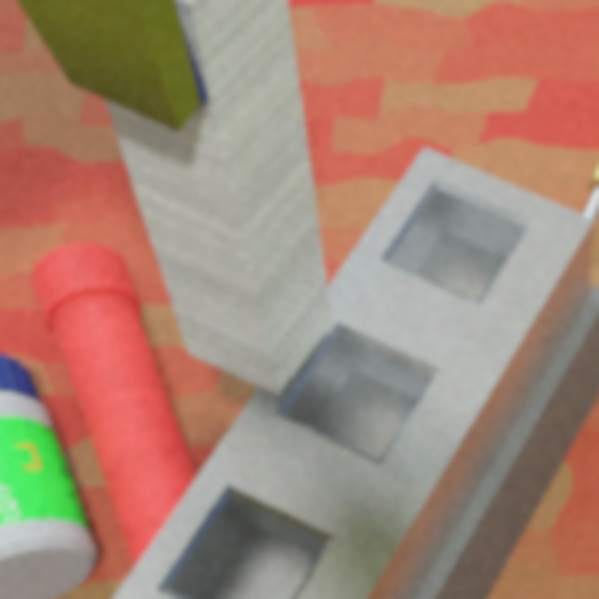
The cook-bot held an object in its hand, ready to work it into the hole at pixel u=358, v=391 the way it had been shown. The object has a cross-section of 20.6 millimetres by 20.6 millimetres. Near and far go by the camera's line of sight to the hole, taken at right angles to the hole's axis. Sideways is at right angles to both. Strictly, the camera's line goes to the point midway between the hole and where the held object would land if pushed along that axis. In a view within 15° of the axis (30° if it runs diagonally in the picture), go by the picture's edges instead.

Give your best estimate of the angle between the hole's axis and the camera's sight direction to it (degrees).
30.3 degrees
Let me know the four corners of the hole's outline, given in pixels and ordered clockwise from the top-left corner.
(339, 329), (431, 371), (377, 456), (283, 412)
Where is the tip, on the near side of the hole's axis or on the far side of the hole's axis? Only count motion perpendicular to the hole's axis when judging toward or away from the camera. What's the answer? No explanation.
Far side
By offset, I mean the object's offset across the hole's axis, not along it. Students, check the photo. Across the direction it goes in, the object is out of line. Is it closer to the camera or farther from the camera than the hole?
Farther
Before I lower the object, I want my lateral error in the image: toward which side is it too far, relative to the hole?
The left.
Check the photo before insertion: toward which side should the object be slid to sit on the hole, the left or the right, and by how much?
The right, 14 mm
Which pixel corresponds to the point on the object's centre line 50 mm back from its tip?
(218, 152)
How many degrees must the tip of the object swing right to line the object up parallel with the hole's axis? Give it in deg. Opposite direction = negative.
7.6
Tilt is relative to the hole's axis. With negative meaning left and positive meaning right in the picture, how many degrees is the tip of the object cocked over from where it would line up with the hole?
-7.6°
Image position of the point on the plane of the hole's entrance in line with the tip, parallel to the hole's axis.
(266, 350)
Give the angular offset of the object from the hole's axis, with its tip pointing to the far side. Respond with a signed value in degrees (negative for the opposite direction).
-4.4
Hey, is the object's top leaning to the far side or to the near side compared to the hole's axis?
Far side
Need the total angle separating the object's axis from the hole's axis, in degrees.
8.8 degrees
